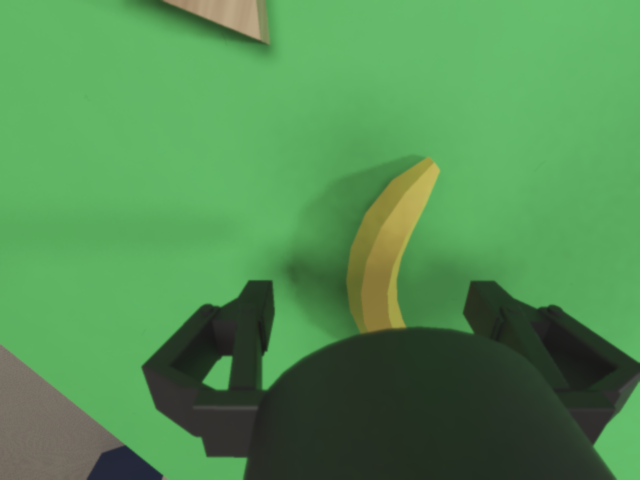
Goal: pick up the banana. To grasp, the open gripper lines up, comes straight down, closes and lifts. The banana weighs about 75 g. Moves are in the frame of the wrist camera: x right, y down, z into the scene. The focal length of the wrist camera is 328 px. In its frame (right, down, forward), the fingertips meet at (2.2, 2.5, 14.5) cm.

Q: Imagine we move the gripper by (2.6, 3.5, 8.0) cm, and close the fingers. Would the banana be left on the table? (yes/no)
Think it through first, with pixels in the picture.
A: Open fingertips: (327, 328) and (452, 328)
Their height above the table: 1.7 cm
Way in: clear.
The fingers overlap it by 1.1 cm from their tips.
They meet a corner or a slope.
That's too steep for friction to hold.
Answer: yes

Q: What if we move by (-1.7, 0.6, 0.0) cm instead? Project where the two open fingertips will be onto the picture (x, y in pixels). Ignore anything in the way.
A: (236, 309) and (428, 310)

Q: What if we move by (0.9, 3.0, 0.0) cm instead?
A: (295, 365) and (487, 366)
